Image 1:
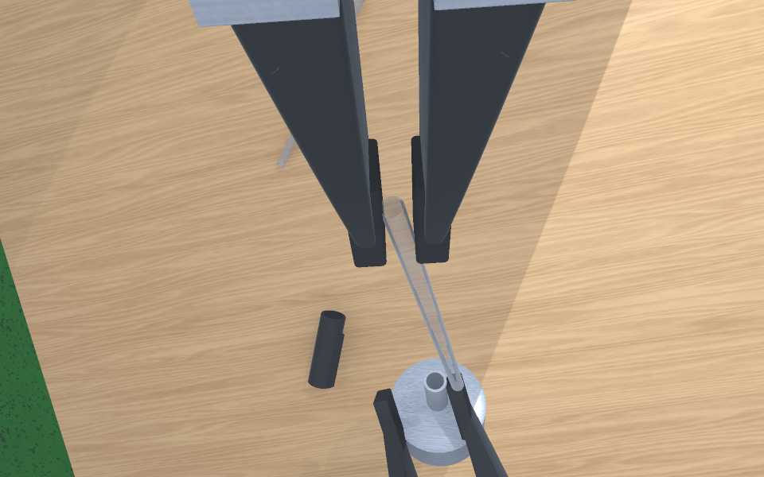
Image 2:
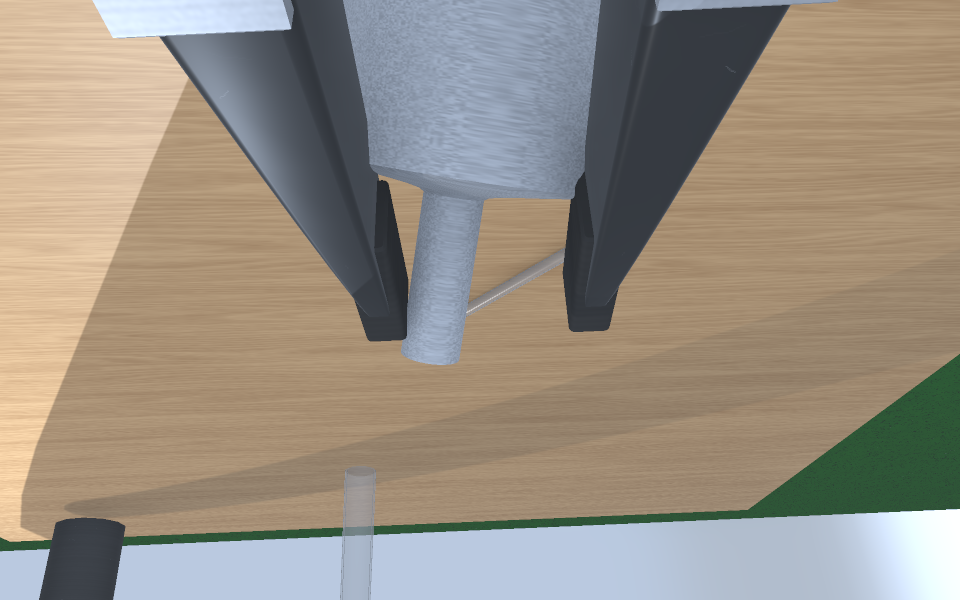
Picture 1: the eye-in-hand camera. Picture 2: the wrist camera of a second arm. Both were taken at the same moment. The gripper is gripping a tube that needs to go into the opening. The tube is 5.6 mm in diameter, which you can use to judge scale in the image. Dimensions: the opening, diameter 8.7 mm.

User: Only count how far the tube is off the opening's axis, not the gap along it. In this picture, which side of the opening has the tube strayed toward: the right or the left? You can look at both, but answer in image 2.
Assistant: It has strayed toward the left.

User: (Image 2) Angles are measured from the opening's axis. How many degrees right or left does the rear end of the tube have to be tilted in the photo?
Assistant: 5° left.

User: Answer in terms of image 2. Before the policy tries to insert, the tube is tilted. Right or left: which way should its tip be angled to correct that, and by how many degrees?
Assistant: Right, 5 degrees

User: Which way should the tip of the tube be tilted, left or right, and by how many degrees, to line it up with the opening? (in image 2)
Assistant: Right, 5 degrees

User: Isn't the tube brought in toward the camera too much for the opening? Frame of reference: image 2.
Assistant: Yes

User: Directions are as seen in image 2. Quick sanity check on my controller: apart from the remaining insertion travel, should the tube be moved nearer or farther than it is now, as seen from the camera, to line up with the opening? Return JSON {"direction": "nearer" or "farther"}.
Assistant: {"direction": "farther"}

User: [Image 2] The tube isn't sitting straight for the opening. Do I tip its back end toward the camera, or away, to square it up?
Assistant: Away
